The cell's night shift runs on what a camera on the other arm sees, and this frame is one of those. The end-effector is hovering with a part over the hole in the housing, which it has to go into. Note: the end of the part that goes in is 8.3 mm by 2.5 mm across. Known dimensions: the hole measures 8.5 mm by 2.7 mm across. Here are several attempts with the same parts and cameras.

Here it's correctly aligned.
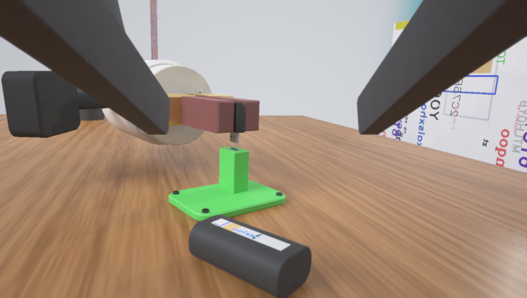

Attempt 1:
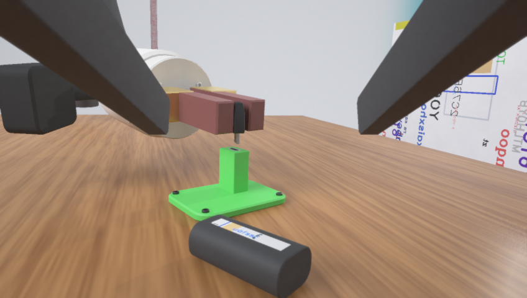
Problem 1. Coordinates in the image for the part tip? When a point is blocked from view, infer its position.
[236, 142]
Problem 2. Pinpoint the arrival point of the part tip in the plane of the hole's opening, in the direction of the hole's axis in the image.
[236, 150]
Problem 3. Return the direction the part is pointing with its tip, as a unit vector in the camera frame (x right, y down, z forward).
[-0.03, 0.98, 0.20]
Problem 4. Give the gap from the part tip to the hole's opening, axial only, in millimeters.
5.2 mm
